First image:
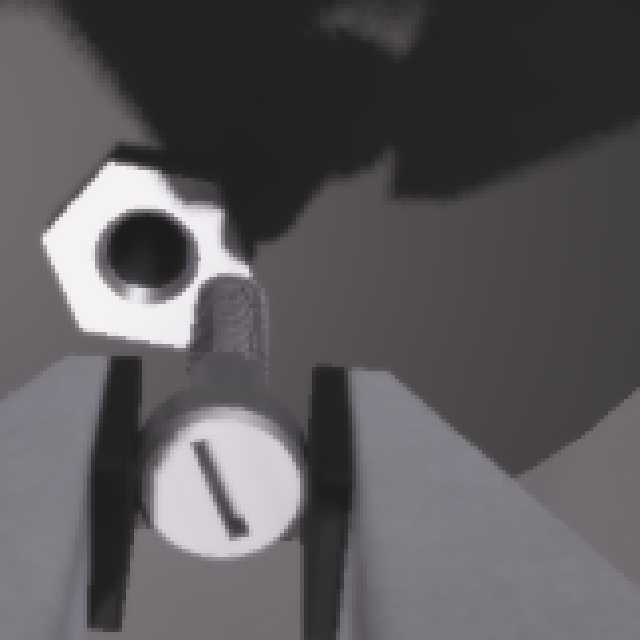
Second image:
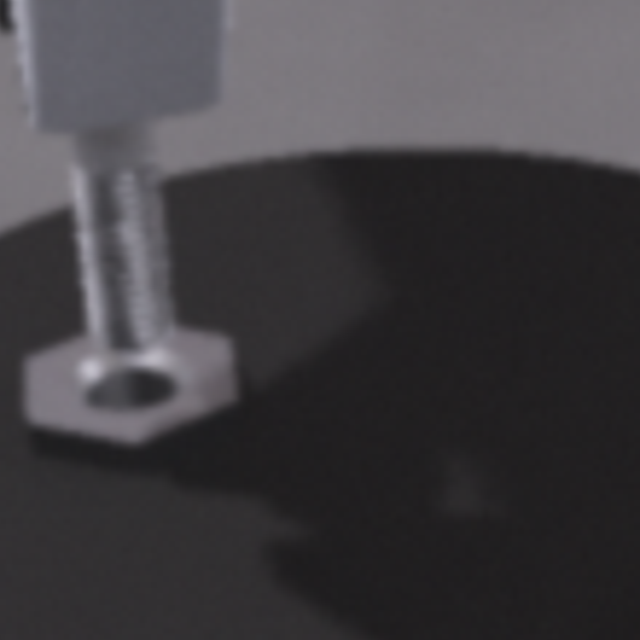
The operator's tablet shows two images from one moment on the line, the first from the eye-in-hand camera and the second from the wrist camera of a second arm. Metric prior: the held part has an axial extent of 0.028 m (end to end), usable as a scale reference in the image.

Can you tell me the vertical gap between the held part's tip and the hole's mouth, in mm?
7.7 mm
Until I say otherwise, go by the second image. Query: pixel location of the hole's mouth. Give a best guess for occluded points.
[130, 378]
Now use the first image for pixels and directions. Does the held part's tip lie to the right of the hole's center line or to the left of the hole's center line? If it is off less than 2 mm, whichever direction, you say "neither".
right
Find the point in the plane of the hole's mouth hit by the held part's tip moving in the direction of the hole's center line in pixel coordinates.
[232, 264]
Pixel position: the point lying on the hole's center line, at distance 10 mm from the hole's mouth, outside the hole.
[138, 308]
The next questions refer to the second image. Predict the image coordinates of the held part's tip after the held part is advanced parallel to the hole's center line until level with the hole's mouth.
[143, 429]
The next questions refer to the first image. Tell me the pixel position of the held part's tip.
[229, 304]
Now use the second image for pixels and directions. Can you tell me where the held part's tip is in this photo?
[133, 335]
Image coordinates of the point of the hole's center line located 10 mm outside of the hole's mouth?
[116, 258]
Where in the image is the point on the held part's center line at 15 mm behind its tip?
[113, 145]
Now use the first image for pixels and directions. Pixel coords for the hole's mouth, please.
[146, 257]
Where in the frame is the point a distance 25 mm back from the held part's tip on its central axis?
[222, 464]
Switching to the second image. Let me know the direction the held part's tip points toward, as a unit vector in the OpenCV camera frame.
[0.07, 0.88, 0.46]
